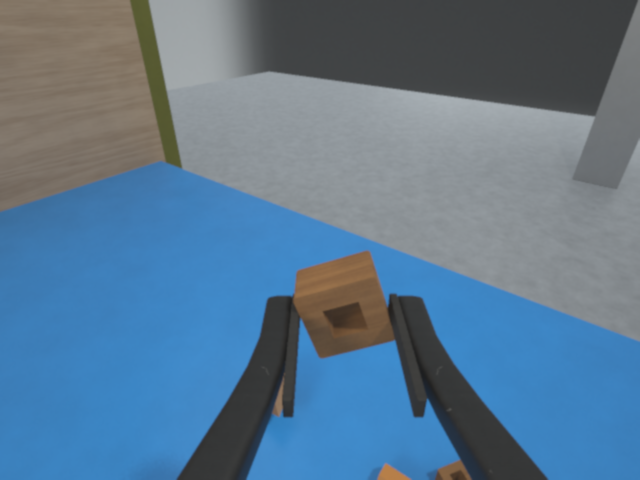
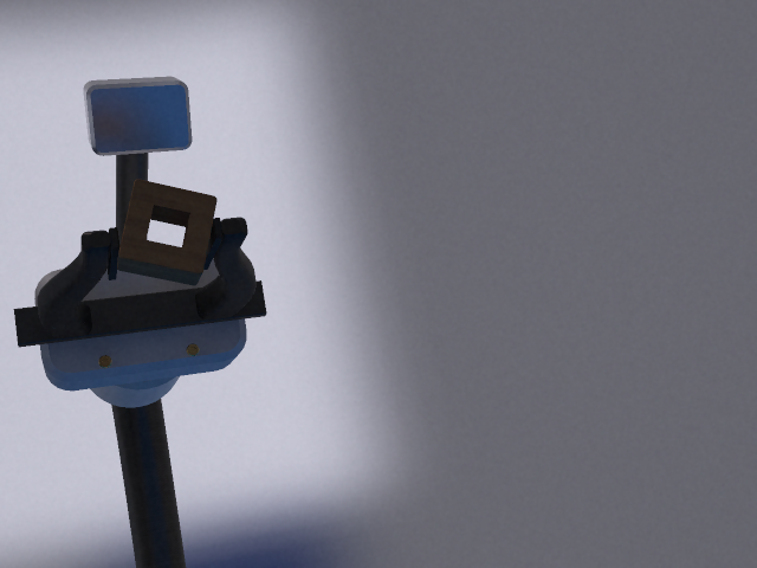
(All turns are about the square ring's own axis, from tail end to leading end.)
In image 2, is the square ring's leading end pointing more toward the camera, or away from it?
toward

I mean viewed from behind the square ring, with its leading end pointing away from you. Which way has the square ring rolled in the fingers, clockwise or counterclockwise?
counterclockwise

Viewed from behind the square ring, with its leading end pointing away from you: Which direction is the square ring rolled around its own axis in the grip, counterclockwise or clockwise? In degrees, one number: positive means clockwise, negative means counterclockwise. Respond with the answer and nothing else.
-19

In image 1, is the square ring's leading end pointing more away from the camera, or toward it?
away

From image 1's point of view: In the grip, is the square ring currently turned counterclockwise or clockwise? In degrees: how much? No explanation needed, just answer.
counterclockwise, 19°
